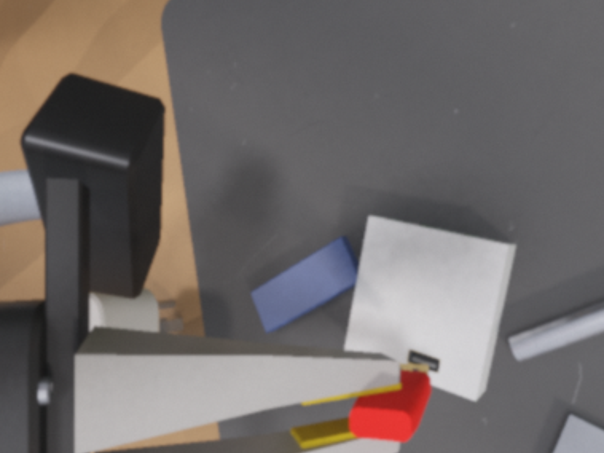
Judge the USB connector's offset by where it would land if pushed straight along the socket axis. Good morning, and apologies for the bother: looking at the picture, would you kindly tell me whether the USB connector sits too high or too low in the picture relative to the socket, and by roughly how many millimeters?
Too high, by 1.5 mm
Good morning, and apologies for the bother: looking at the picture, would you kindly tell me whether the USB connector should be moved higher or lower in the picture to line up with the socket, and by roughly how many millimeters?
Lower, by 1.5 mm
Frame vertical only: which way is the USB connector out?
Toward the top
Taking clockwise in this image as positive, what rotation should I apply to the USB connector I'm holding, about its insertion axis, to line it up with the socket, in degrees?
+11.7°
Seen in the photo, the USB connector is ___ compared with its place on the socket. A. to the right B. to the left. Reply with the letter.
A
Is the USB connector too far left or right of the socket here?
right
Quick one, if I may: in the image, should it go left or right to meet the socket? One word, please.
left
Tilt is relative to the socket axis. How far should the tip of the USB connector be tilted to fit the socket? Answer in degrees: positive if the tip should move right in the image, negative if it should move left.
+12.6°
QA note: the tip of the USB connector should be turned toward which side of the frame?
Right
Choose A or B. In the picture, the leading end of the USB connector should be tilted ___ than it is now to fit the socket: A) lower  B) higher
A
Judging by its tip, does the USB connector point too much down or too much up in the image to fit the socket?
up
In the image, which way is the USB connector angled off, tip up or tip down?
Tip up
